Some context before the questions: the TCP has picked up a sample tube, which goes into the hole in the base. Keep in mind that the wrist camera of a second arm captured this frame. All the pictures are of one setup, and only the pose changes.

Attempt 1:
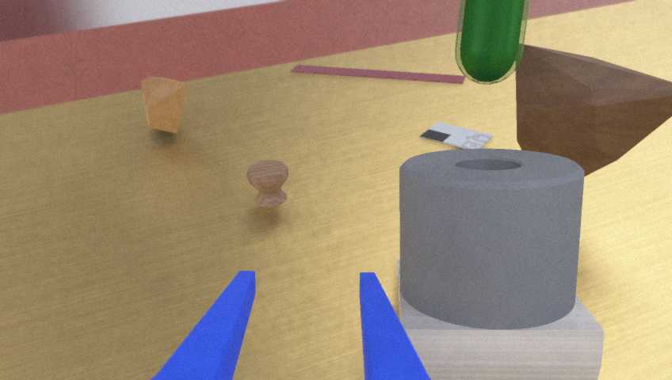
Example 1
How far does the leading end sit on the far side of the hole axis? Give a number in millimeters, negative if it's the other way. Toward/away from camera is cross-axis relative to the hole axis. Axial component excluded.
-0.6
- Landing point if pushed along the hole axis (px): [481, 163]
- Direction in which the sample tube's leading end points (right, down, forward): [-0.06, 0.97, 0.25]
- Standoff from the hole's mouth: 28.7 mm

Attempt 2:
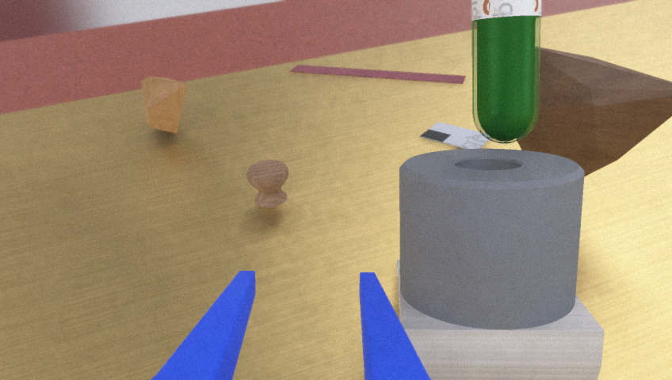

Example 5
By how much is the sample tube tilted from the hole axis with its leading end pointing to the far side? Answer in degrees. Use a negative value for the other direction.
-1.4

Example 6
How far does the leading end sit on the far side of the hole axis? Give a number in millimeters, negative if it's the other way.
2.0
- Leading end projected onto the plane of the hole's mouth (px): [504, 162]
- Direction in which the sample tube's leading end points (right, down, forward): [0.05, 0.98, 0.21]
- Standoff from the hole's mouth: 7.3 mm

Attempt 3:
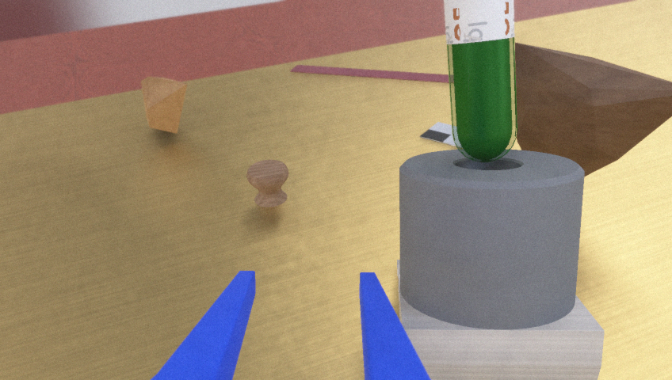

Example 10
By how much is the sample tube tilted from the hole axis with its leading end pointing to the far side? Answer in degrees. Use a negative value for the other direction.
2.0

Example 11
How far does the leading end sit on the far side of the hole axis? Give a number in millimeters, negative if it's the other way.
1.8
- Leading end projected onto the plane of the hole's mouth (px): [485, 162]
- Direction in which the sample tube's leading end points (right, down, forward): [0.11, 0.96, 0.25]
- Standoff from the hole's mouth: 0.3 mm

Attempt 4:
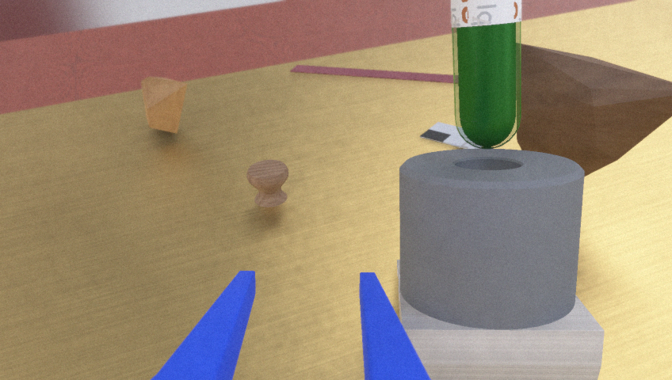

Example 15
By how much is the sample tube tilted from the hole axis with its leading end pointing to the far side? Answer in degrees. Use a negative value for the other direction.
3.4

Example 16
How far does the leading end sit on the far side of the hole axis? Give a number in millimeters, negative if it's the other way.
-0.1
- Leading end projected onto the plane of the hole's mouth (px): [487, 163]
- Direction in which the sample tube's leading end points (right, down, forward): [0.09, 0.95, 0.28]
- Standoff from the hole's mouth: 5.7 mm

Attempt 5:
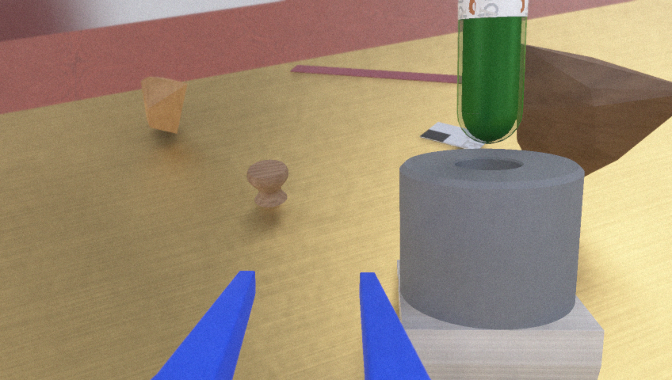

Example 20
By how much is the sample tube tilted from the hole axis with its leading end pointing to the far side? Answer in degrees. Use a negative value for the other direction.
0.3

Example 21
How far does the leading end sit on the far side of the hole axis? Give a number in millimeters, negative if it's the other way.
0.0
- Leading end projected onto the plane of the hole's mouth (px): [487, 163]
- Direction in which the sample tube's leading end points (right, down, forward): [0.04, 0.97, 0.24]
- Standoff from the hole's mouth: 7.5 mm

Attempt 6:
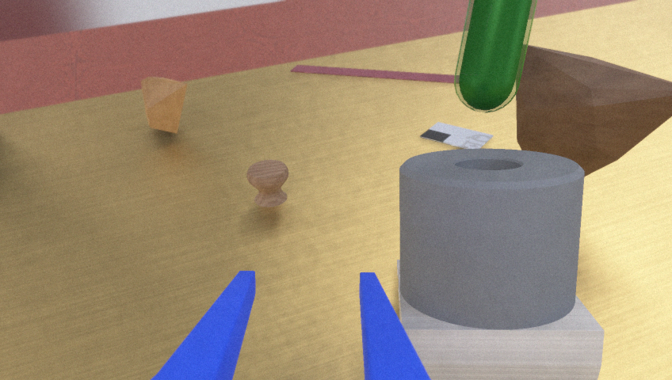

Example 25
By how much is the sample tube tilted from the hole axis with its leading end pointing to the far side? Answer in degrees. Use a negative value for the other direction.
-7.3

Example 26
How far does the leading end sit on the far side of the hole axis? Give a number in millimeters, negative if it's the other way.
2.0
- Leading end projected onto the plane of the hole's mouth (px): [478, 161]
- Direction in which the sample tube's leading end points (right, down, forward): [-0.16, 0.97, 0.16]
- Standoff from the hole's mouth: 18.6 mm
